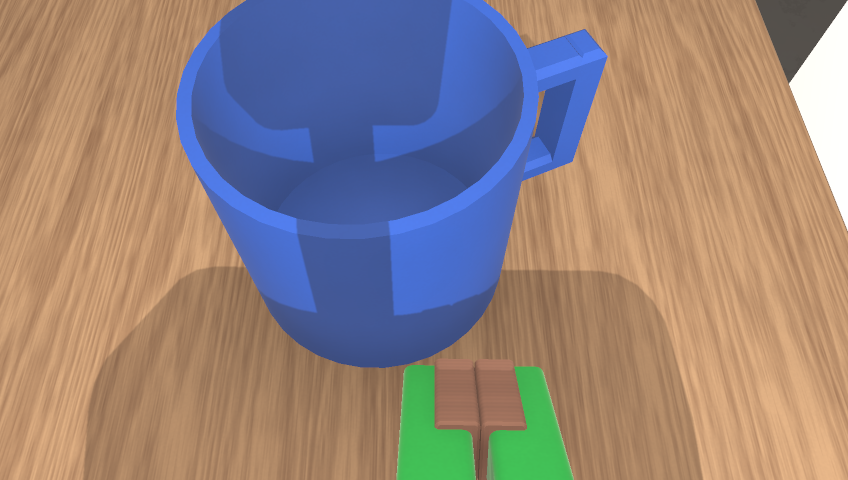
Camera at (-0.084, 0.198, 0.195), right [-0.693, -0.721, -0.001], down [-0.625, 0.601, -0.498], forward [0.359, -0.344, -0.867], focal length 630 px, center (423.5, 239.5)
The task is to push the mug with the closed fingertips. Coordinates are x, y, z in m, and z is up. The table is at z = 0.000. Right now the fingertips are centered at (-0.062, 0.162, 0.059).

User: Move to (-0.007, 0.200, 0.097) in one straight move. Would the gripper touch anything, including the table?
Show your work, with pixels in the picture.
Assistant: Path of the gripper's tip: (472, 389) to (113, 252)
Height above the table: 0.059 m to 0.097 m
Nothing is in the way.
Answer: No.

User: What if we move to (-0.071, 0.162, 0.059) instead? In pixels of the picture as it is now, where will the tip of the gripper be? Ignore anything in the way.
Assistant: (501, 420)

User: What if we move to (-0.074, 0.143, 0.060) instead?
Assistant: (569, 367)

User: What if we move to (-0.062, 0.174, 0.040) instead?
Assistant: (431, 447)
